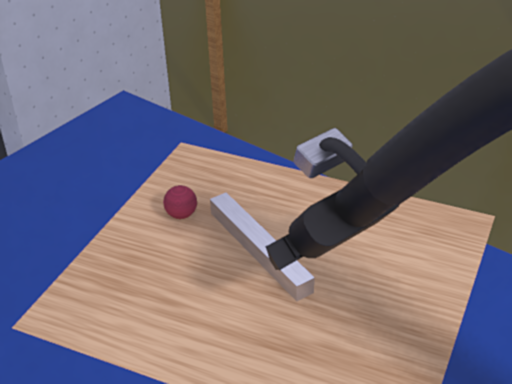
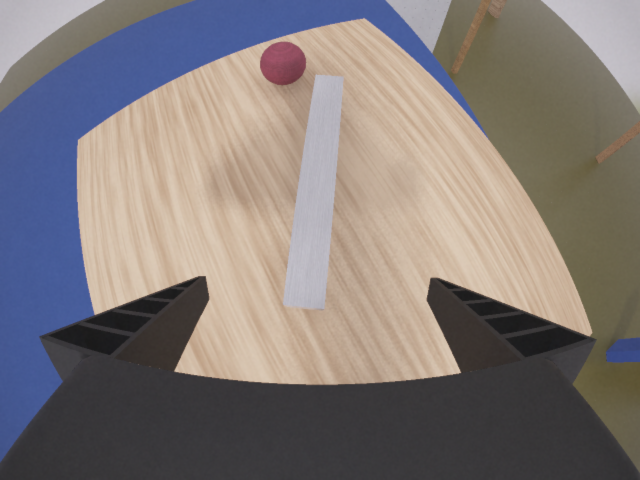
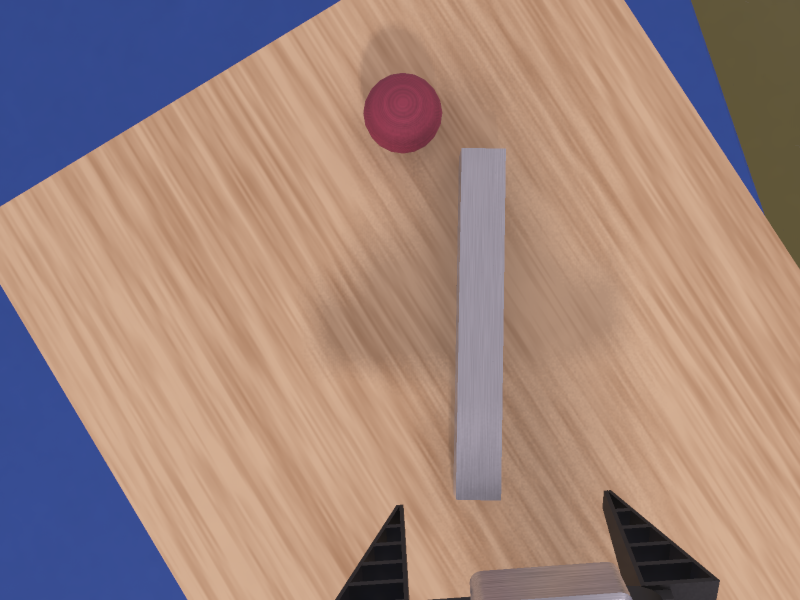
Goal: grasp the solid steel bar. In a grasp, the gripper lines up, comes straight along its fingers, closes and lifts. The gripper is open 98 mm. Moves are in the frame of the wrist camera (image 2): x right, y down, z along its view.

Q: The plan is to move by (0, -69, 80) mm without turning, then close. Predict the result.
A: It's held firmly, and lifts cleanly.
